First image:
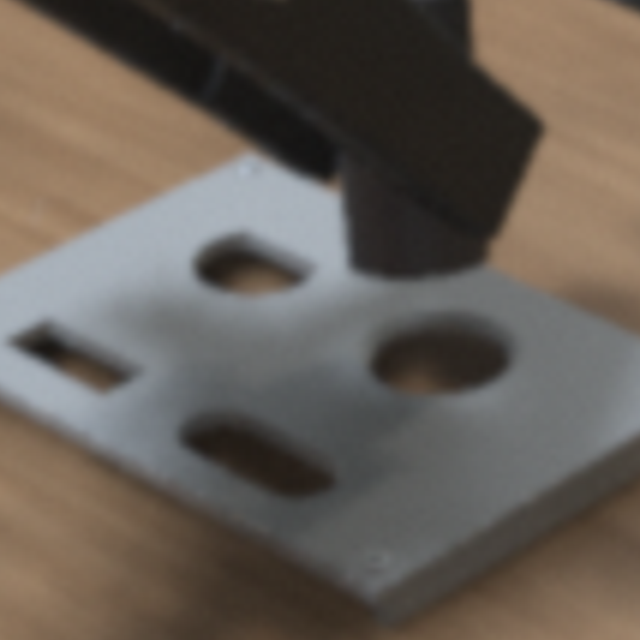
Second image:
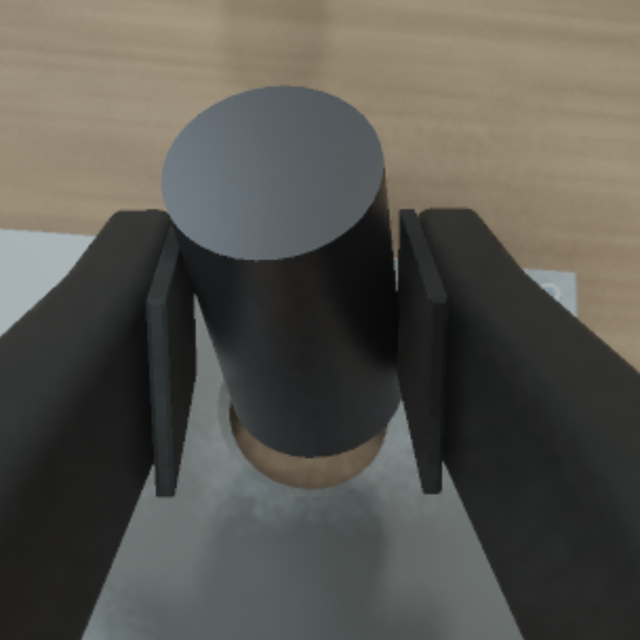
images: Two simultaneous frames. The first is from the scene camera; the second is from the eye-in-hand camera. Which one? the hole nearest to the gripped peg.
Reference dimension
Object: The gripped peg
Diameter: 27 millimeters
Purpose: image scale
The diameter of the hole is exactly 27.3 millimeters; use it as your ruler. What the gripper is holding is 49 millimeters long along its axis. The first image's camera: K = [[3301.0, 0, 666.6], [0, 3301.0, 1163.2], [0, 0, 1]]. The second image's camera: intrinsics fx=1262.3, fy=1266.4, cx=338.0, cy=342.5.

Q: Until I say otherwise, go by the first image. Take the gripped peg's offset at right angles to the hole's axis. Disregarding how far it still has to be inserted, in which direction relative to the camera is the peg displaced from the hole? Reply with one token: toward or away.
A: toward
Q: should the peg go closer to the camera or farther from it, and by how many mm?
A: farther from the camera, 2.2 mm
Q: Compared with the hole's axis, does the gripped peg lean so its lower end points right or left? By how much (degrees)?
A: 3° right
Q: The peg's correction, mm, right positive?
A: 2.7 mm
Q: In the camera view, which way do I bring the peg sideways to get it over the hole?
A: To the right
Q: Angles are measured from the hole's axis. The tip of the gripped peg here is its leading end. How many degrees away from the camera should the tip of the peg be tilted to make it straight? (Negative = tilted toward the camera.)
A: 13°
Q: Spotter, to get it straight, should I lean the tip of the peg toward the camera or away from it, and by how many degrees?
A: Away from the camera, 13°
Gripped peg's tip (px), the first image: [419, 259]
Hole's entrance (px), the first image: [438, 351]
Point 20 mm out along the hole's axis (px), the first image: [434, 257]
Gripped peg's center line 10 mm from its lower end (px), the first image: [414, 205]
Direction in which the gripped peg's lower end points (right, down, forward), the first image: [0.05, 0.85, 0.52]
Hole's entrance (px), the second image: [310, 408]
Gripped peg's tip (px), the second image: [317, 378]
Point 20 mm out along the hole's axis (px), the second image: [319, 361]
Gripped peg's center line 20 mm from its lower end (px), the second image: [301, 305]
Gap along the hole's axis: 21.0 mm
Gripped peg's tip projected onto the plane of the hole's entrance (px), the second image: [307, 427]
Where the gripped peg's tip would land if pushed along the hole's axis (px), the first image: [424, 358]
